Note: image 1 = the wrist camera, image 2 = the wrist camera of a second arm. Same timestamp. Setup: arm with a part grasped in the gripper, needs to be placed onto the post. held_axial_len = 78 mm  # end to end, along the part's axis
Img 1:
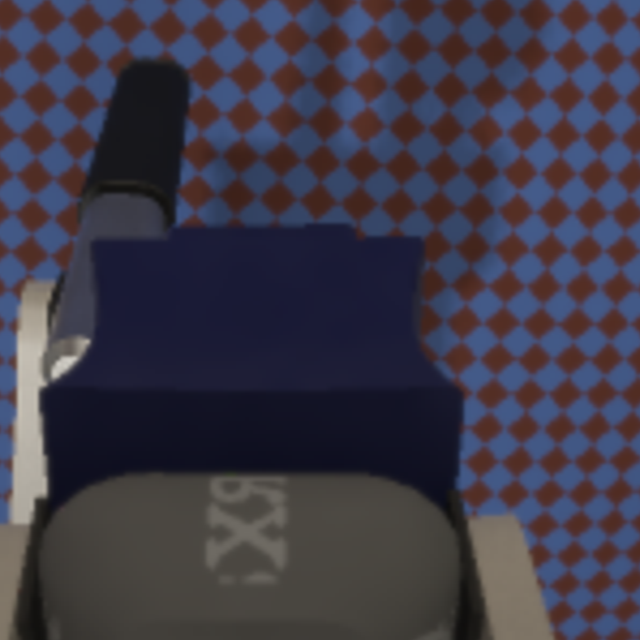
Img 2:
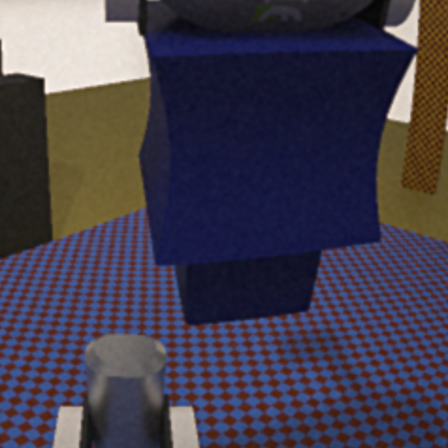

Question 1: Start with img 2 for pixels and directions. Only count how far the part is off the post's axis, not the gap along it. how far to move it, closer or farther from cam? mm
closer, 20.0 mm
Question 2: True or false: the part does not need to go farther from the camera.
True
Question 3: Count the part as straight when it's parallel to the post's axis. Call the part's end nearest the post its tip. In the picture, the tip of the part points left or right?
right
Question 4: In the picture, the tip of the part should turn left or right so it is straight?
left
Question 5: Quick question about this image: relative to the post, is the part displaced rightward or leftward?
It's displaced rightward.
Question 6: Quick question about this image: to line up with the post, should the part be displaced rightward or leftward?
It should be displaced leftward.
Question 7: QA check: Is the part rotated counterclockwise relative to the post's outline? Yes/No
Yes
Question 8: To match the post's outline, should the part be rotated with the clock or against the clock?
with
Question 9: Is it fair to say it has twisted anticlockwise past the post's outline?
Yes
